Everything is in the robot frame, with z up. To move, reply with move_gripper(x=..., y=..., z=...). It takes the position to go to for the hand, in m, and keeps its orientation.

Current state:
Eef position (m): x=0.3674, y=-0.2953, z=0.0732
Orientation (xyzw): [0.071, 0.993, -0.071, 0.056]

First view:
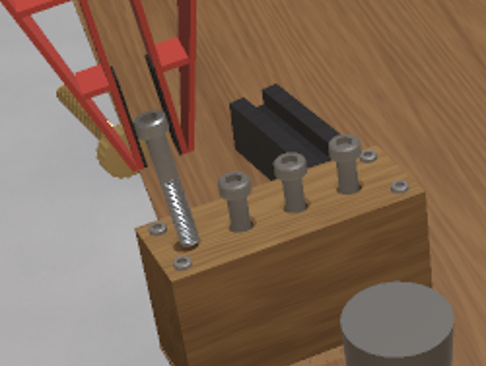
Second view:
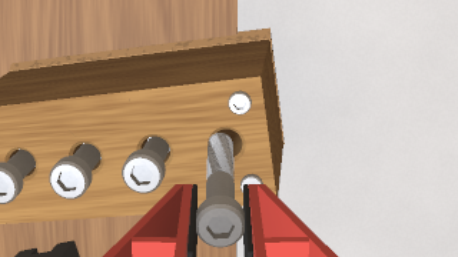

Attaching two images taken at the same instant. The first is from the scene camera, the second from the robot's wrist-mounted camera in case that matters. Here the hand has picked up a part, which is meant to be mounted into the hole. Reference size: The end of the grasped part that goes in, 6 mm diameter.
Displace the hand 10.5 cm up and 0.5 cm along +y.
move_gripper(x=0.3674, y=-0.2903, z=0.1782)
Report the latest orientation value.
[0.071, 0.993, -0.071, 0.056]
